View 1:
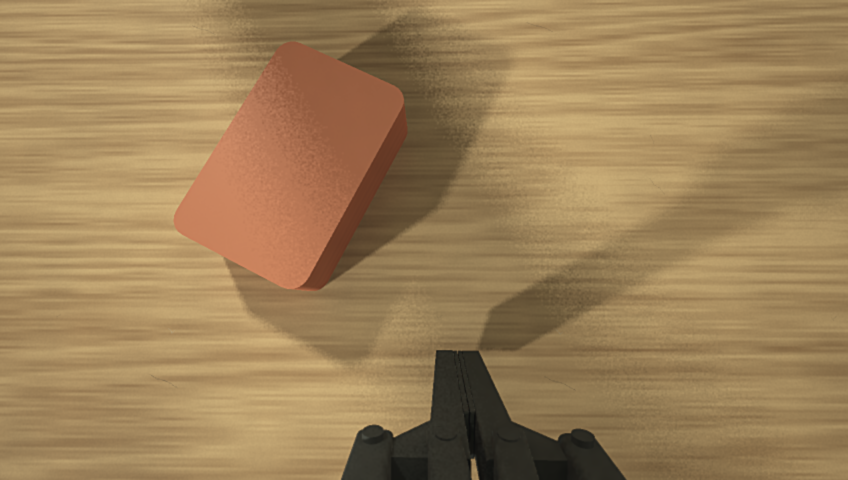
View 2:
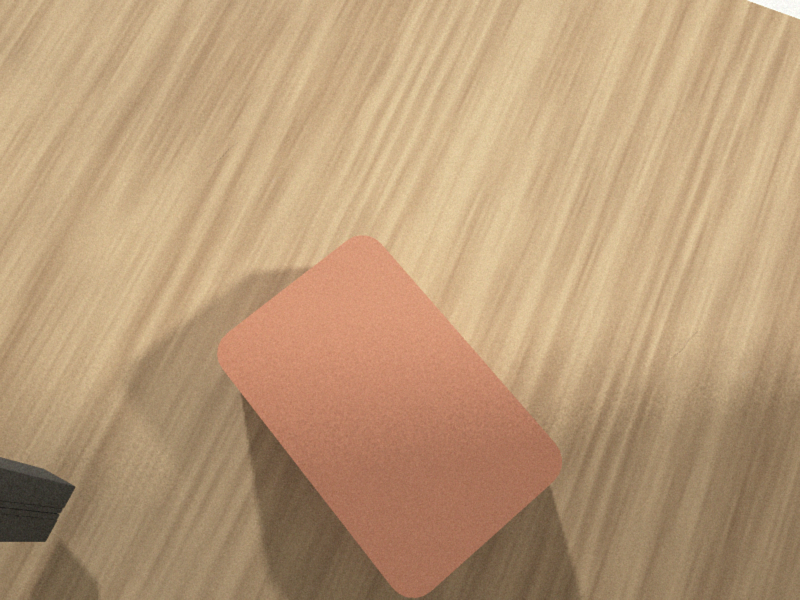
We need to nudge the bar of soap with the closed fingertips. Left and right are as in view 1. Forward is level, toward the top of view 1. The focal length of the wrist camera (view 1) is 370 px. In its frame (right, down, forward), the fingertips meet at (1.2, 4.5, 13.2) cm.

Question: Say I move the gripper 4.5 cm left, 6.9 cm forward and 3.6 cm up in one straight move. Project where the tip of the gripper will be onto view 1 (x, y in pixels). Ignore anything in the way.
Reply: (307, 141)

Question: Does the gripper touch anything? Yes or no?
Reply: No
